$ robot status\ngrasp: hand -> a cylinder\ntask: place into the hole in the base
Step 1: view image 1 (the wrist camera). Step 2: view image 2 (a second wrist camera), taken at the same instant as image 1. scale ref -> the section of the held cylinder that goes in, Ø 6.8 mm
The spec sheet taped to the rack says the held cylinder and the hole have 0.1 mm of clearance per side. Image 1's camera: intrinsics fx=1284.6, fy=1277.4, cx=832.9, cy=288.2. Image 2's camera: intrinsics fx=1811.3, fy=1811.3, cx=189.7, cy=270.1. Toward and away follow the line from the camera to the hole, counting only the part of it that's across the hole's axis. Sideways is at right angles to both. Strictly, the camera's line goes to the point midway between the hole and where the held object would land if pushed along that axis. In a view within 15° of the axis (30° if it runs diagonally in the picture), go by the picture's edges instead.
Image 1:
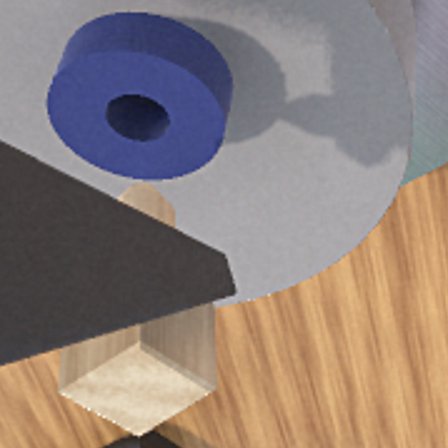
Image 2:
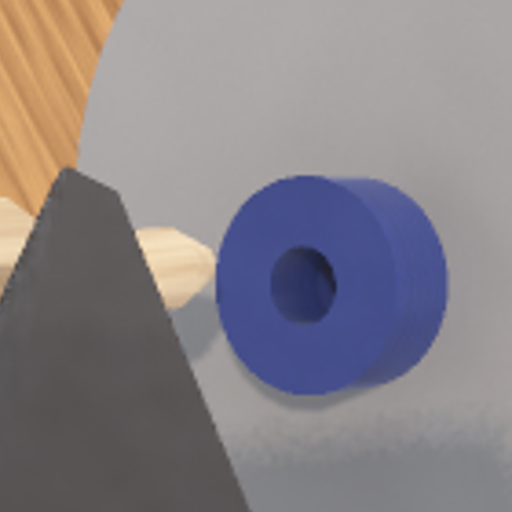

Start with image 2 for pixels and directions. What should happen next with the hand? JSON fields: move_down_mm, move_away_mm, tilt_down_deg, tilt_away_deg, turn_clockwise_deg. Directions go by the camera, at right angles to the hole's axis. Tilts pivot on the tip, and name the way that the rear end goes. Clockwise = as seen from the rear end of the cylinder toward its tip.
{"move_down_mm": 2.3, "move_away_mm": -2.9, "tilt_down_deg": -3, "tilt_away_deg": -8, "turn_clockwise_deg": 0}
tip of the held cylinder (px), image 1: (142, 192)
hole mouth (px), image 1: (137, 118)
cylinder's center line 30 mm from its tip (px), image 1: (140, 376)
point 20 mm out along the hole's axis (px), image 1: (105, 224)
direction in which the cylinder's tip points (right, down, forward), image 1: [-0.34, -0.68, 0.65]
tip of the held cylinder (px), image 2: (203, 264)
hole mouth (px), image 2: (302, 285)
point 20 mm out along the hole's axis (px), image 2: (159, 294)
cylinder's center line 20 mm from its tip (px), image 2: (17, 286)
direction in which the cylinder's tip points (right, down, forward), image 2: [0.71, -0.09, 0.70]
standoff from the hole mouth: 10.4 mm
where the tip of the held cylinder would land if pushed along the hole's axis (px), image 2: (274, 261)
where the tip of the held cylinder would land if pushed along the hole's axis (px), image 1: (157, 140)

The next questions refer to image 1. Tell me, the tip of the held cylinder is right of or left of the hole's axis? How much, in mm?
right, 2.7 mm

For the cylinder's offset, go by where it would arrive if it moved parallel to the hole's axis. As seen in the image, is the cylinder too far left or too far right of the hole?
Too far right
